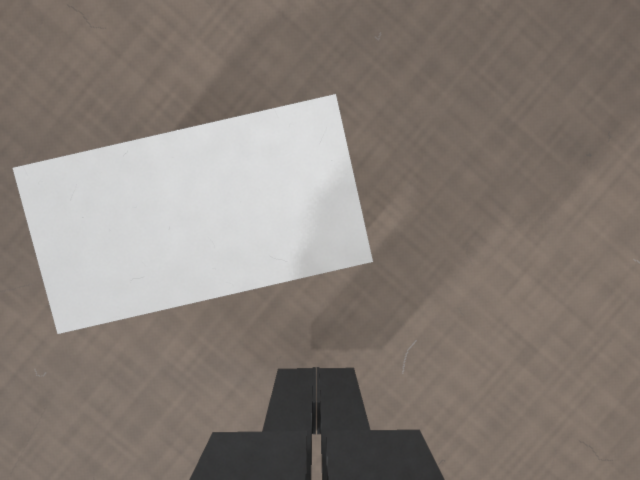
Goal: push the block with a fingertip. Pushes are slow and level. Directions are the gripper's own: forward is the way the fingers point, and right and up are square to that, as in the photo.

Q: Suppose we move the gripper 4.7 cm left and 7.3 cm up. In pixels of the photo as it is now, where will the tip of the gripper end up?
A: [192, 196]

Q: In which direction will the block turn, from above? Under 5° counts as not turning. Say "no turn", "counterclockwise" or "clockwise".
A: clockwise

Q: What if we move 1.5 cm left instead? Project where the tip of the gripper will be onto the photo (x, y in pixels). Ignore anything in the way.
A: [277, 380]
